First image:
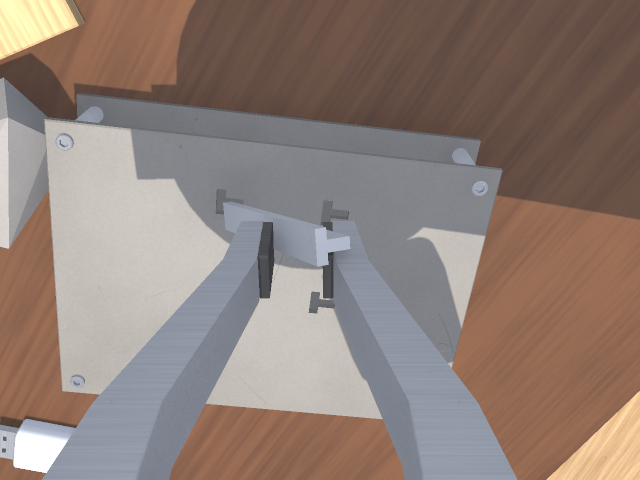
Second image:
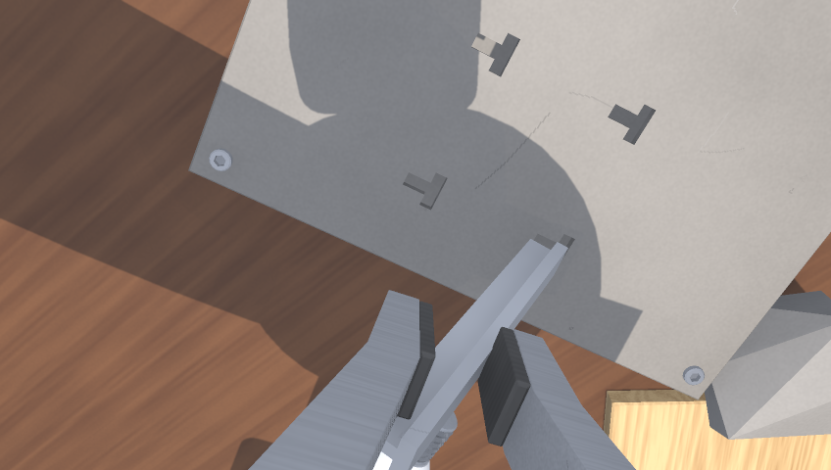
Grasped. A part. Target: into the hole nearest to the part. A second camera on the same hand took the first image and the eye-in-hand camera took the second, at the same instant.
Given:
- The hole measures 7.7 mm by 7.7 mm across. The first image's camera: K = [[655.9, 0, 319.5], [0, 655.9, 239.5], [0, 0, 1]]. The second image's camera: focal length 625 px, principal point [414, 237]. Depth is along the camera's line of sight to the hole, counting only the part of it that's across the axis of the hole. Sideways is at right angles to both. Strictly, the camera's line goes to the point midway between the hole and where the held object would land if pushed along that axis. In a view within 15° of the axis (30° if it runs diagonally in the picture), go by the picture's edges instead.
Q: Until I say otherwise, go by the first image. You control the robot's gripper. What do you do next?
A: Tilt the part's back end 19° left and 24° away from the camera, pivoting on its tip. Roll it 7° clockwise, as seen from its back end. Move the part 0.28 cm left. Then push it straight in.
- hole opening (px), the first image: [229, 202]
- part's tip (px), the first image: [237, 214]
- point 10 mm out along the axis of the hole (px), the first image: [225, 217]
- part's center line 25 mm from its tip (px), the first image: [270, 225]
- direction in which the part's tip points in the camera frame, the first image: [-0.43, -0.14, 0.89]
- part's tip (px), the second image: [544, 252]
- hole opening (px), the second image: [550, 246]
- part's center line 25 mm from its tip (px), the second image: [492, 316]
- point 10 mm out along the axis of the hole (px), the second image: [559, 266]
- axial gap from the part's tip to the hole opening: 0.67 cm
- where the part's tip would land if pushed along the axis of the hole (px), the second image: [539, 240]
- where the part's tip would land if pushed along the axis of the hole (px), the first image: [239, 204]
